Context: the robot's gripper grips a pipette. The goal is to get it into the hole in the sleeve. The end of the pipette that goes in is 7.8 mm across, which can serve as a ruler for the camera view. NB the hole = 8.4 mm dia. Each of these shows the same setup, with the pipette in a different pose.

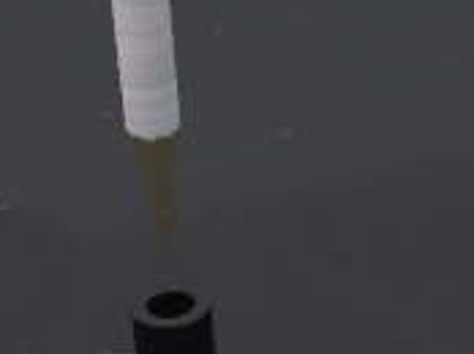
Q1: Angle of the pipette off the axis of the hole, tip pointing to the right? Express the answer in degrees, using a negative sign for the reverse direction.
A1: 0
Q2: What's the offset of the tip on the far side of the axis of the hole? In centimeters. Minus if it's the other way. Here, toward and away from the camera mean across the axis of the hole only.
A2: 0.00
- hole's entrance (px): [170, 304]

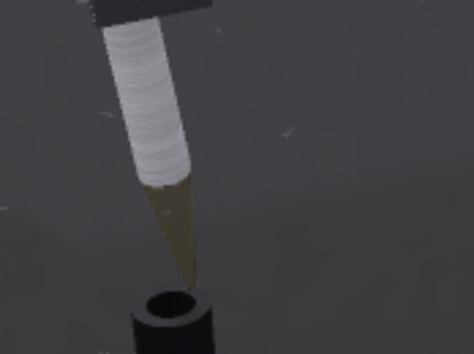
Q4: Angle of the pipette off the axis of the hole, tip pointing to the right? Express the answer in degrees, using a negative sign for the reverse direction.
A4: 7
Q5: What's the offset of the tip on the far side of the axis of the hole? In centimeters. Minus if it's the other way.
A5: 0.09
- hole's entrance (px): [170, 304]

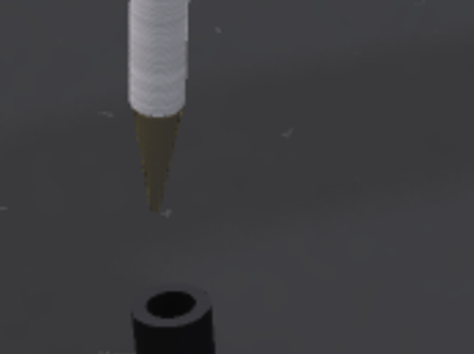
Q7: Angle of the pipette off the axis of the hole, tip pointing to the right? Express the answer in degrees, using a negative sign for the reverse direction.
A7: -5
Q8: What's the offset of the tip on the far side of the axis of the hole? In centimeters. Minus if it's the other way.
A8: 0.36
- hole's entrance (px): [170, 304]

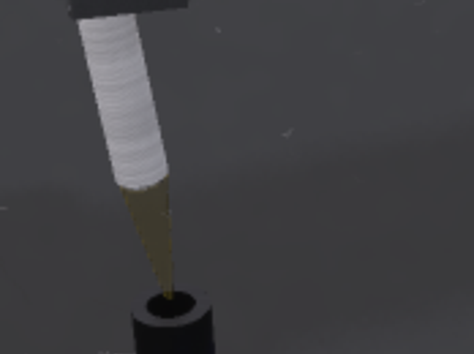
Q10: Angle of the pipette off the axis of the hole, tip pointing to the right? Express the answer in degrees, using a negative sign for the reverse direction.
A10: 6
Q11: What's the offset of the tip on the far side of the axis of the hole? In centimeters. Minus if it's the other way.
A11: -0.02
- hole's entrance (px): [170, 304]

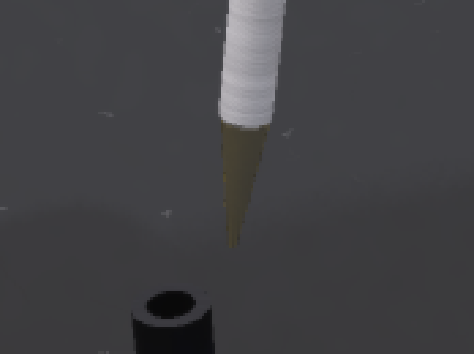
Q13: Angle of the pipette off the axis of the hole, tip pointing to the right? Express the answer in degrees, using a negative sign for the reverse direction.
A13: -9
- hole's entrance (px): [170, 304]

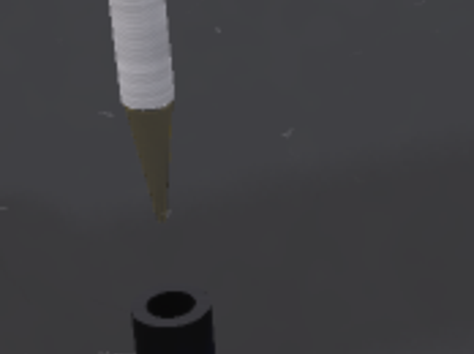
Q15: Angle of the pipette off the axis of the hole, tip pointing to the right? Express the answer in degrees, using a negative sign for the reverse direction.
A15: 1
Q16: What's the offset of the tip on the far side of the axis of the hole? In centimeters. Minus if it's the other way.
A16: 0.75
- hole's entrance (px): [170, 304]

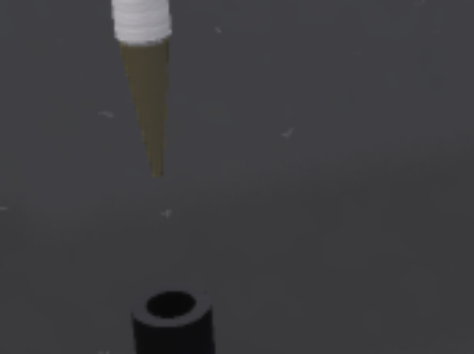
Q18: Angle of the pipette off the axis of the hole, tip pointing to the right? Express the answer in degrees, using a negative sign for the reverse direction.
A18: 0
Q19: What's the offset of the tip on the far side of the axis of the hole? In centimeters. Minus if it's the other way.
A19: 0.00
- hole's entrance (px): [170, 304]

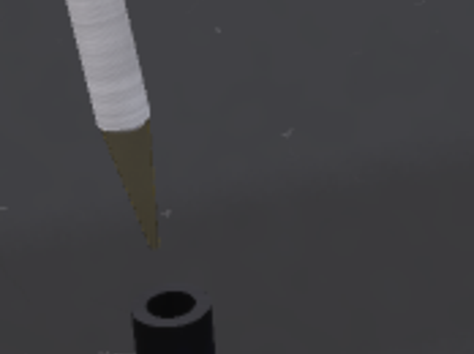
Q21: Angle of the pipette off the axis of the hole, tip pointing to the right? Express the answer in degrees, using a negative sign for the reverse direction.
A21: 7
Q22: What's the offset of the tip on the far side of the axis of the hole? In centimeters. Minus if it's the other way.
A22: 0.04
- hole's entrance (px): [170, 304]
